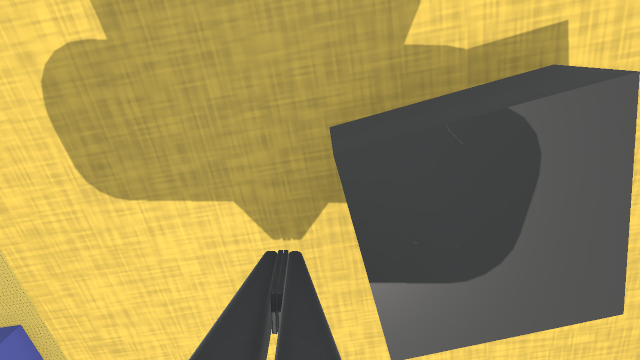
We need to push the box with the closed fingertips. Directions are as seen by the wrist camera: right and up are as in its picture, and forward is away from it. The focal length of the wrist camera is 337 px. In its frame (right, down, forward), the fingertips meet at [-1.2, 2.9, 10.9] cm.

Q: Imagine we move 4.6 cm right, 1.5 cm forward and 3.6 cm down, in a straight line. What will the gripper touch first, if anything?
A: The box

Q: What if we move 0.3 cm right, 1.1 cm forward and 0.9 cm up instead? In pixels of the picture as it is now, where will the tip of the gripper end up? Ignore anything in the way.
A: [294, 235]
